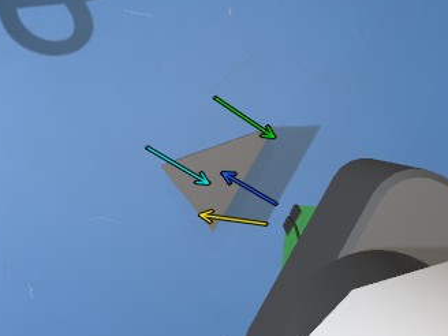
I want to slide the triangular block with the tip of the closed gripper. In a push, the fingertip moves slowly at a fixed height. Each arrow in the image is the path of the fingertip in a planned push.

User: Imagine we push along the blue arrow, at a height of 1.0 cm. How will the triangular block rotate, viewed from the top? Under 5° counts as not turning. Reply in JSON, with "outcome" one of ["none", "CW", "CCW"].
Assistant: {"outcome": "none"}
